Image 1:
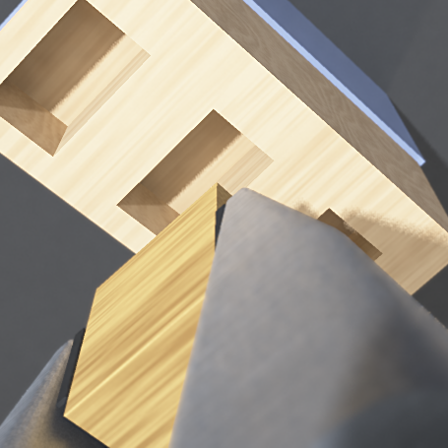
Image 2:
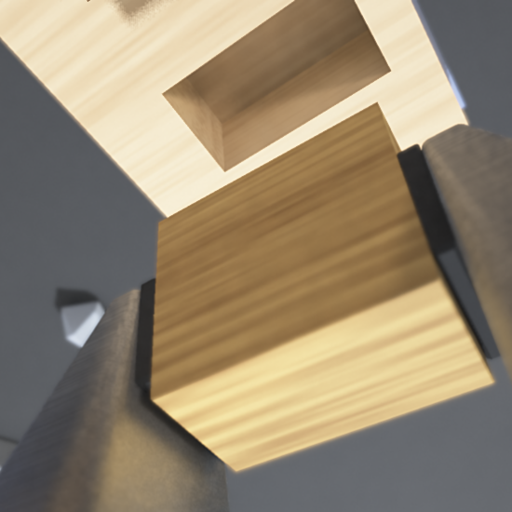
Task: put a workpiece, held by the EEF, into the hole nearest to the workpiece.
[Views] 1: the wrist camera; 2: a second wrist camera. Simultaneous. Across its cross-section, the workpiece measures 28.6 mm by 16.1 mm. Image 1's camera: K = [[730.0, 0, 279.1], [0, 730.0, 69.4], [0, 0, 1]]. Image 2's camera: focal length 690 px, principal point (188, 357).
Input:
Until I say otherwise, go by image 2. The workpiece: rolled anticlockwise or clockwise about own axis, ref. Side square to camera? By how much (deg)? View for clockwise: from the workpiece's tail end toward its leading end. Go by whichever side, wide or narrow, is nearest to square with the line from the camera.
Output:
20° anticlockwise

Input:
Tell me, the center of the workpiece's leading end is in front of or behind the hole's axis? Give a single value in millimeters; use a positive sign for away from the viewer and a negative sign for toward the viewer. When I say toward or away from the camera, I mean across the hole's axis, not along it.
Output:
0.8

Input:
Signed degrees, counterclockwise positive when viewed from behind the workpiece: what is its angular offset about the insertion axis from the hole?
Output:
-2

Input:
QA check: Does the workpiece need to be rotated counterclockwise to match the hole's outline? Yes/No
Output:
Yes

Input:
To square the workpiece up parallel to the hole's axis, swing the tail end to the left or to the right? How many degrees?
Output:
0°

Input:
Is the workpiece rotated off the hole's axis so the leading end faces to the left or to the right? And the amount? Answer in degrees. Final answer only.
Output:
0°
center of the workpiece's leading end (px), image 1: (190, 264)
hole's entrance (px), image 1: (195, 183)
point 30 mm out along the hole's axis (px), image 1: (189, 267)
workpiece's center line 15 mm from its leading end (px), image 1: (186, 323)
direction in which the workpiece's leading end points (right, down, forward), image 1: [-0.08, -0.34, 0.94]
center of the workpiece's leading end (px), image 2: (291, 213)
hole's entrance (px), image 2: (275, 82)
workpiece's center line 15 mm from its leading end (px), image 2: (305, 298)
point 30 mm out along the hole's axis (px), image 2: (295, 204)
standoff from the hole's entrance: 30.5 mm
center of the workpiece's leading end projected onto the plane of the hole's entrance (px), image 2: (271, 88)
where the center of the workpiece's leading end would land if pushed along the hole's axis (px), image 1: (196, 178)

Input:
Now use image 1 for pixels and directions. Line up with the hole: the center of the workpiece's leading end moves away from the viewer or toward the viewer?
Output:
away
